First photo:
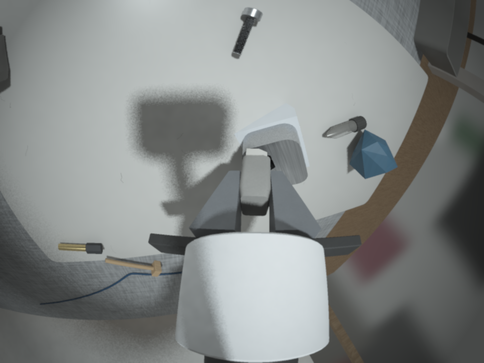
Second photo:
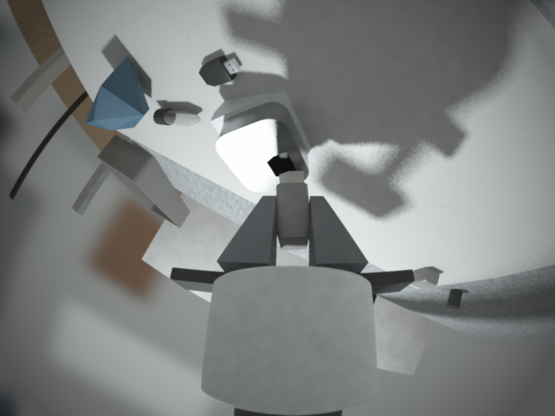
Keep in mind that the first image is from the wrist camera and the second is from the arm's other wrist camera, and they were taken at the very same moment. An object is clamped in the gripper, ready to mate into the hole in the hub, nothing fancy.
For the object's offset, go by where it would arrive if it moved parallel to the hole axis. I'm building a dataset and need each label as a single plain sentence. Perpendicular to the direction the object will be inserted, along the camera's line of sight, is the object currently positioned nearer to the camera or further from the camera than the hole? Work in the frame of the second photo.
It is positioned further from the camera.
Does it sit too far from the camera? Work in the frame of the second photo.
Yes.
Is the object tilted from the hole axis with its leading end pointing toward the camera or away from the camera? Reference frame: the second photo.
Toward
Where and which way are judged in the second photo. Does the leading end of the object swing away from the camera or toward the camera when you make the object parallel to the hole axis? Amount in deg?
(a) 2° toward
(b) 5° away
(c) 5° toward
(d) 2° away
b
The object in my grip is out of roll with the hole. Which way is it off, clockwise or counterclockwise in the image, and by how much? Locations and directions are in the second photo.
Clockwise, by 20°.
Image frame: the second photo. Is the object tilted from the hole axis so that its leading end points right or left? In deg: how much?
Left, 2°
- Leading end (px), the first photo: (256, 159)
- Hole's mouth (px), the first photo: (264, 163)
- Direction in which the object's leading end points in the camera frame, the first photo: [0.09, -0.73, 0.67]
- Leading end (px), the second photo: (291, 180)
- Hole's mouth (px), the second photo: (282, 166)
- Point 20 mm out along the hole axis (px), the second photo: (281, 194)
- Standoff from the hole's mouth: 3.5 mm
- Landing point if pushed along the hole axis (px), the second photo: (291, 176)
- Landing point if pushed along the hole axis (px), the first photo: (256, 155)
